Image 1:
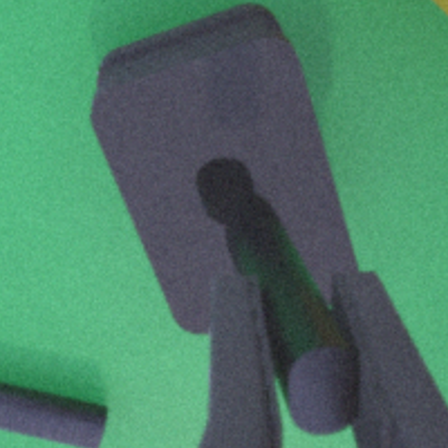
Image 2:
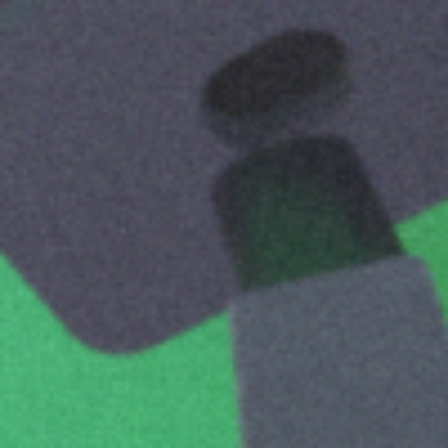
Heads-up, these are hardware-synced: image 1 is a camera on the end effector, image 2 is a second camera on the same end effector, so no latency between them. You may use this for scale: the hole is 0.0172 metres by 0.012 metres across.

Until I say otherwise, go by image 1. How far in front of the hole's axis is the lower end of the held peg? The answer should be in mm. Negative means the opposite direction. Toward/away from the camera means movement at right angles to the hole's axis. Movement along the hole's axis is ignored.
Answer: -2.3
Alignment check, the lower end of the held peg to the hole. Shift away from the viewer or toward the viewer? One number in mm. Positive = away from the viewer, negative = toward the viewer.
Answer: -2.3
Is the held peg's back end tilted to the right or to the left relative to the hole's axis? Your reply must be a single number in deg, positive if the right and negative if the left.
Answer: +5.7
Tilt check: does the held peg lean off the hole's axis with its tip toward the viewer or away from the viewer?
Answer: away
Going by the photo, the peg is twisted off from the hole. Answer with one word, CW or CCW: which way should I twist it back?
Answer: CCW
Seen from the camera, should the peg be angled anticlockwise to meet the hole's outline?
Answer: Yes
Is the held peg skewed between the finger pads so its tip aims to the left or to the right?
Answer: left
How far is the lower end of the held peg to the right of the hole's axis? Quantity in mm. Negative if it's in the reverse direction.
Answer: +3.0
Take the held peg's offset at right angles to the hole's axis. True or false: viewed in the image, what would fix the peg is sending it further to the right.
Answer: False
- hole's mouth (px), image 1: [227, 191]
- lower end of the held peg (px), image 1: [249, 227]
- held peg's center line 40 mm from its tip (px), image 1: [308, 354]
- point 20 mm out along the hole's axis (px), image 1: [237, 244]
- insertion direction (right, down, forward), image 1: [0.08, -0.43, 0.90]
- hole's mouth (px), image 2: [278, 91]
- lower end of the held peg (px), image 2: [285, 183]
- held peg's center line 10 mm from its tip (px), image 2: [312, 247]
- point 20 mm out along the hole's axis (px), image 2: [307, 198]
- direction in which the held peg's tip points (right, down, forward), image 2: [-0.04, -0.51, 0.86]
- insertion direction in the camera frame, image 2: [0.07, -0.47, 0.88]
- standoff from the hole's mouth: 11.8 mm
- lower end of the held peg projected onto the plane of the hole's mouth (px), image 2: [270, 121]
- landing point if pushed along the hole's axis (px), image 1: [242, 198]
